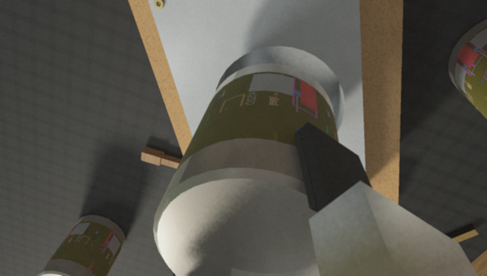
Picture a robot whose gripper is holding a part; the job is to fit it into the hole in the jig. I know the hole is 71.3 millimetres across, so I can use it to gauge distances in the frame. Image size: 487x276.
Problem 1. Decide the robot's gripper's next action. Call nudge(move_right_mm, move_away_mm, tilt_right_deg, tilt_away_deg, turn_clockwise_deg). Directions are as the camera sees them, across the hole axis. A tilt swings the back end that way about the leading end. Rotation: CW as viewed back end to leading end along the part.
nudge(3.0, 1.9, 0, 0, 0)
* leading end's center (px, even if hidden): [270, 121]
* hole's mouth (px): [277, 110]
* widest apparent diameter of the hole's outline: 131 px
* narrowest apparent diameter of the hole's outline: 116 px
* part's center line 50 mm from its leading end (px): [260, 185]
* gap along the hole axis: 17 mm
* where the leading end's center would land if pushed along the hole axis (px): [272, 106]
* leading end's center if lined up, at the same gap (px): [275, 125]
